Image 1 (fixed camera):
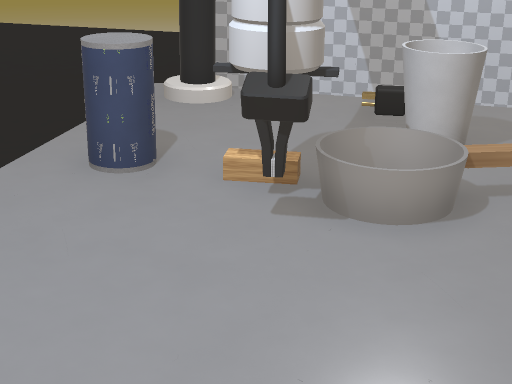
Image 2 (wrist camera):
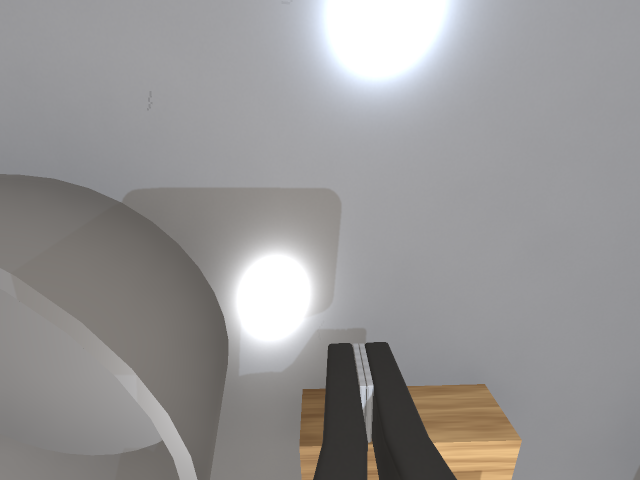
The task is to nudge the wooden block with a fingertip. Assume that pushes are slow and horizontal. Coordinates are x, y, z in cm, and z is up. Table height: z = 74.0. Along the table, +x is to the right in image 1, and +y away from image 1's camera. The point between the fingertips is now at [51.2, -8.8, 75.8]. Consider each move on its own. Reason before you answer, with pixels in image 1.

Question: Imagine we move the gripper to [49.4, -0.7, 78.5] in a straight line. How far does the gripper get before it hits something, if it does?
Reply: Path of the gripper's tip: [274, 173] to [254, 119]
Height above the table: 1.8 cm to 4.5 cm
Nothing is in the way.
Answer: All the way

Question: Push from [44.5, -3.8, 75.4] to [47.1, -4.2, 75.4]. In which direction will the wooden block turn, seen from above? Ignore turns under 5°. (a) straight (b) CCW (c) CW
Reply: Center of mass: [262, 165]
Path: [201, 159] to [229, 160]
The line of the push goes through the center of mass.
That leaves almost no lever to turn it.
Answer: a

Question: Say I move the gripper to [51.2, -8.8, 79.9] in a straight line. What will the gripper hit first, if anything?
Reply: Path of the gripper's tip: [274, 173] to [274, 128]
Height above the table: 1.8 cm to 5.9 cm
Nothing is in the way.
Answer: Nothing

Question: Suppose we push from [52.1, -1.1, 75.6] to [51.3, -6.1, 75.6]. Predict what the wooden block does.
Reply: Center of mass: [262, 165]
Path: [281, 150] to [274, 166]
Looking along the push, its line passes 1.3 cm left of the center of mass.
Pushing on the left turns it clockwise.
Answer: It slides, and turns clockwise by about 45° (seen from above).

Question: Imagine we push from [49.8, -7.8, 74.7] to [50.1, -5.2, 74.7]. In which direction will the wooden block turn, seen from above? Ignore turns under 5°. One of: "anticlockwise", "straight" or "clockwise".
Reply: Center of mass: [262, 165]
Path: [258, 181] to [261, 171]
The line of the push goes through the center of mass.
That leaves almost no lever to turn it.
Answer: straight
